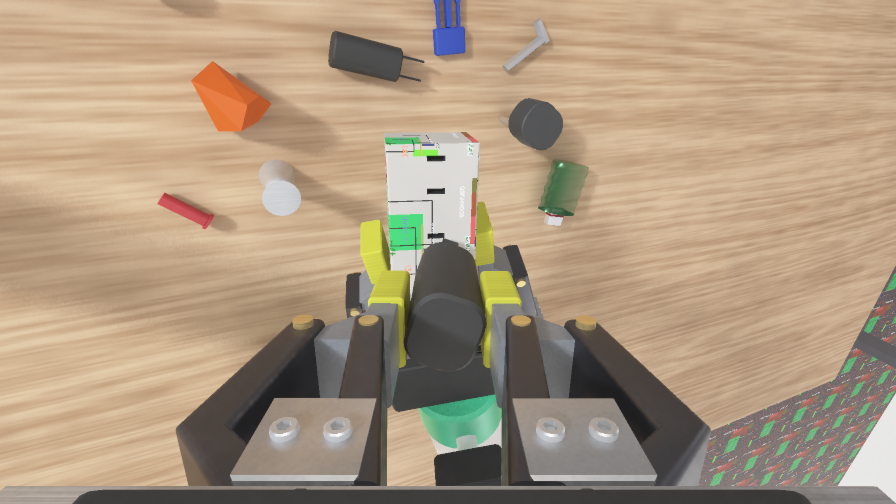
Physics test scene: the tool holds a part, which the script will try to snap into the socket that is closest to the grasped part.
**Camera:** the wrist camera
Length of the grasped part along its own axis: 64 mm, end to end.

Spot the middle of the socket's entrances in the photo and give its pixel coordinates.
(435, 250)
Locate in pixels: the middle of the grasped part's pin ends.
(445, 256)
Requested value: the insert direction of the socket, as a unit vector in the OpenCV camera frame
[-0.15, -0.40, 0.91]
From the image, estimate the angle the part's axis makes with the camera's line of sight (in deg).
19°
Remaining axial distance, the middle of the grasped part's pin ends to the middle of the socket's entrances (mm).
4.6 mm
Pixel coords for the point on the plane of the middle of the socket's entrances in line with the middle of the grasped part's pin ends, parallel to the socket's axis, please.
(443, 251)
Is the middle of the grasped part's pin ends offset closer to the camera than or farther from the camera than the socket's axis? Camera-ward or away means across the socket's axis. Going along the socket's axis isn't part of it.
Farther
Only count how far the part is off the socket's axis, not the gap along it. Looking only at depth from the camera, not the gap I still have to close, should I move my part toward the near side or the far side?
Toward the near side.
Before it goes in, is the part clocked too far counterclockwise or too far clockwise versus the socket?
clockwise
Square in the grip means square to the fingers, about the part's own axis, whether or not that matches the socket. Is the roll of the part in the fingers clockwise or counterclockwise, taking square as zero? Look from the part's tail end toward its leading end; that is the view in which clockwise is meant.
Clockwise
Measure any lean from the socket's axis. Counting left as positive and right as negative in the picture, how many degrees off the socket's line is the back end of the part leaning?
7°
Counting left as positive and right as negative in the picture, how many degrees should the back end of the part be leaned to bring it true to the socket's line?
-7°
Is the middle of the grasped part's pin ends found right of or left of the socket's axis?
Right
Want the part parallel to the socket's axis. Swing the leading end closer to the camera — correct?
Yes
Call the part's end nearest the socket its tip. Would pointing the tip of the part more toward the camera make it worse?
No
